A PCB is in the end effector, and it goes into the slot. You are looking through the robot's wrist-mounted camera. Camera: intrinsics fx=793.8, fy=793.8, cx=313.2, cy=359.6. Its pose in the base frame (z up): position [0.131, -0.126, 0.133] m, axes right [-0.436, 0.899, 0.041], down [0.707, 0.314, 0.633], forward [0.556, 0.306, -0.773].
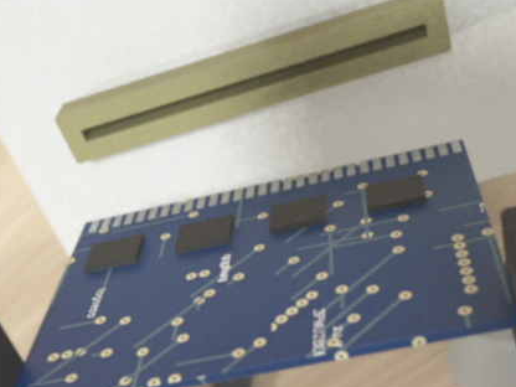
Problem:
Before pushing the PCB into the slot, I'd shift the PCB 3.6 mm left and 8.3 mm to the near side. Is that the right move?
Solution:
Not yet. Tilt the PCB's tail end 2° right, pivoting on its leading end. Twist it 3° counterclockwise, as seen from its tail end. Then make that move, and guide it straight in.

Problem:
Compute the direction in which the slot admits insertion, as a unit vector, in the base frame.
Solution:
[0.00, 0.00, -1.00]

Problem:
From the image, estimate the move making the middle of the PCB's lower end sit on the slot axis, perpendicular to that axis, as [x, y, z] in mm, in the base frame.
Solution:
[-6.4, -6.4, 0.0]

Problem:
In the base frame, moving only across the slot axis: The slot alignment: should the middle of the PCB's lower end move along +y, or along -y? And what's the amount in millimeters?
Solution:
6.4 mm -y

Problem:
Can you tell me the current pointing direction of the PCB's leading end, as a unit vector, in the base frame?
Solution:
[-0.03, 0.03, -1.00]
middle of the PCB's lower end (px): [268, 186]
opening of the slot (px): [249, 84]
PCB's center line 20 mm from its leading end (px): [261, 254]
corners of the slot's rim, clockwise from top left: [82, 129], [423, 23], [425, 37], [88, 141]
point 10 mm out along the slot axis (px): [248, 107]
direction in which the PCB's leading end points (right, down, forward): [0.00, -0.64, 0.77]

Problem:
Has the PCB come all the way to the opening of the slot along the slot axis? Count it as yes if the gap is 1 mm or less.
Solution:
no
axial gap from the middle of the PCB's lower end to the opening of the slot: 20.6 mm
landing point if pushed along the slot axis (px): [268, 132]
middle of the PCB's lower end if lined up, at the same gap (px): [246, 134]
